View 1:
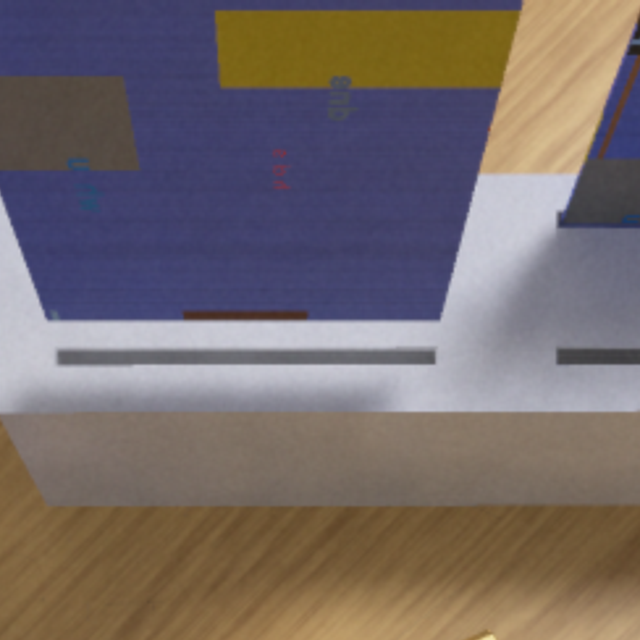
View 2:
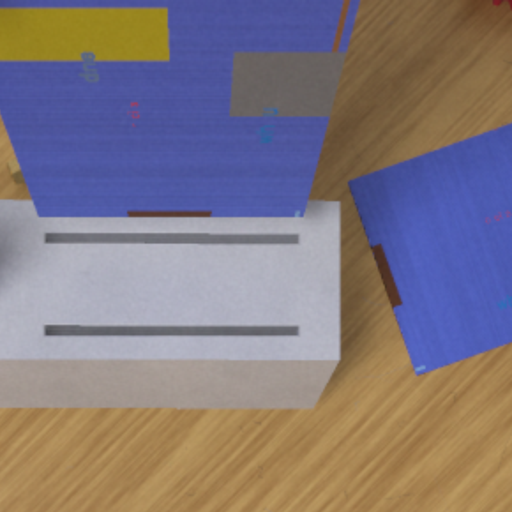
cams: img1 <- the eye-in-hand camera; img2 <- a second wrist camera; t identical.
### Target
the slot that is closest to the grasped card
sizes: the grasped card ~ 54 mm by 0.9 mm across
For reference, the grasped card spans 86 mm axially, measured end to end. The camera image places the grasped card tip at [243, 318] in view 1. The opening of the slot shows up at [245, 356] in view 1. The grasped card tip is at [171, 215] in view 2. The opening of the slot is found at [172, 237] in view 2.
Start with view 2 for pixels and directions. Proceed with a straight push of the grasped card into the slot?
Yes. It's lined up and straight, so slide it straight in.
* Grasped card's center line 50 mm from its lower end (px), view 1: [229, 65]
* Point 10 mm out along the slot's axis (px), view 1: [243, 322]
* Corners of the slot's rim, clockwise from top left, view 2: [45, 232], [298, 233], [298, 242], [45, 242]
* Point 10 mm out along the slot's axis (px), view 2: [171, 214]
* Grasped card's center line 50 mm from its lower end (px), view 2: [161, 45]
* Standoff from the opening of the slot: 11 mm
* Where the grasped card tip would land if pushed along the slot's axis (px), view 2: [172, 239]
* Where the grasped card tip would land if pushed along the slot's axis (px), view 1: [246, 354]
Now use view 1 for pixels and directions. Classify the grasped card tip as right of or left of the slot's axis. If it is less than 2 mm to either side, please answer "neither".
neither
